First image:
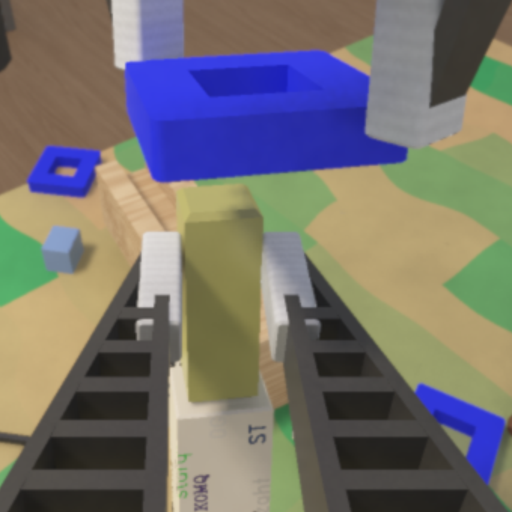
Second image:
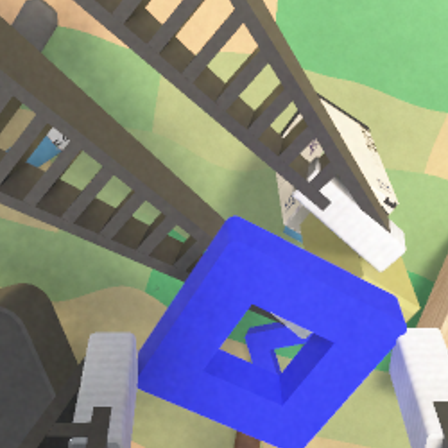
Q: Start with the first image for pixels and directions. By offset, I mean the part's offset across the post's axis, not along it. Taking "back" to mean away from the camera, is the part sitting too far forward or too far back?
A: too far forward
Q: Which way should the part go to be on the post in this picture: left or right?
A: left
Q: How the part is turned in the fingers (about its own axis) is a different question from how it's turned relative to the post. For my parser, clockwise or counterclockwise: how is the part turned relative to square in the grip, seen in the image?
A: clockwise
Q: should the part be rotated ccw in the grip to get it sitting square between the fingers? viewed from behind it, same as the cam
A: yes
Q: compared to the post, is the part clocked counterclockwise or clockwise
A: counterclockwise
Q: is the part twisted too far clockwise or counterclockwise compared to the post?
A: counterclockwise
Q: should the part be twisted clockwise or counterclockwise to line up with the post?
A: clockwise
